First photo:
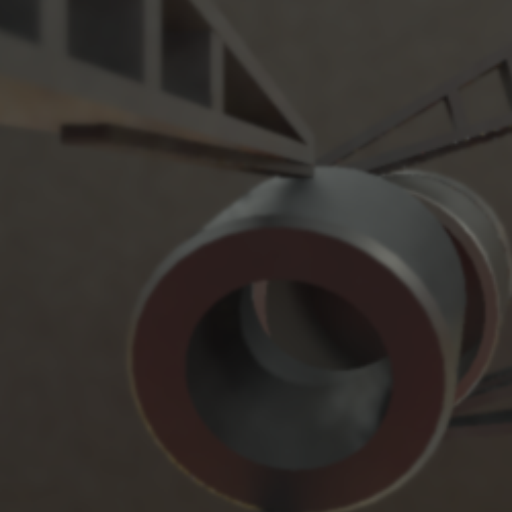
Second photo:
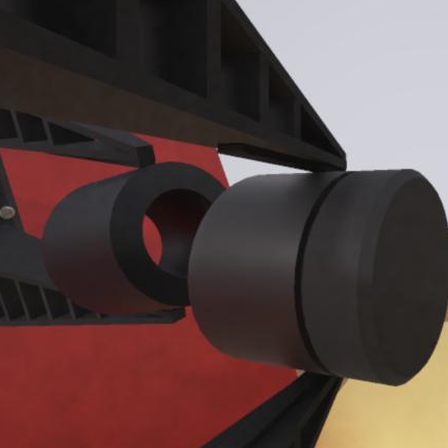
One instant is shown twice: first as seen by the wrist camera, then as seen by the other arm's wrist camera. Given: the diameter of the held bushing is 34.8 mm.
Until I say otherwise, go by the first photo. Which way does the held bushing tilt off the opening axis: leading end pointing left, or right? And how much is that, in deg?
4° left
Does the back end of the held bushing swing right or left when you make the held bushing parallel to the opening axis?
left
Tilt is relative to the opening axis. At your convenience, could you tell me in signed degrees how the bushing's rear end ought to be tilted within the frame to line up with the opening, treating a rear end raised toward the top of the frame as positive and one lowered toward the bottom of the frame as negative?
+9°
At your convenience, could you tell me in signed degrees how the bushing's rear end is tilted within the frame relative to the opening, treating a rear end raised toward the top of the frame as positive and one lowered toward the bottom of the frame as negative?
-9°
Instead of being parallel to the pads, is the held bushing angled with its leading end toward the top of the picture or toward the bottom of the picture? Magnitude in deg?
16° up
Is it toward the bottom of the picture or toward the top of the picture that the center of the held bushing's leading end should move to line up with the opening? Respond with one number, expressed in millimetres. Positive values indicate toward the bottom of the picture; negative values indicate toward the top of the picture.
7.2
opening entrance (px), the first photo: (373, 310)
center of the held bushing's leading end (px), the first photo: (334, 295)
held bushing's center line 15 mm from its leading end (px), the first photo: (308, 343)
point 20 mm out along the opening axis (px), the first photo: (340, 343)
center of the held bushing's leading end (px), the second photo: (187, 232)
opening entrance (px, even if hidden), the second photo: (269, 264)
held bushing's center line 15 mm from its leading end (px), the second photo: (144, 241)
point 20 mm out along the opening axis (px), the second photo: (204, 260)
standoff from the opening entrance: 22.6 mm
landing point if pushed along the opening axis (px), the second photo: (261, 234)
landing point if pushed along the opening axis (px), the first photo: (373, 266)
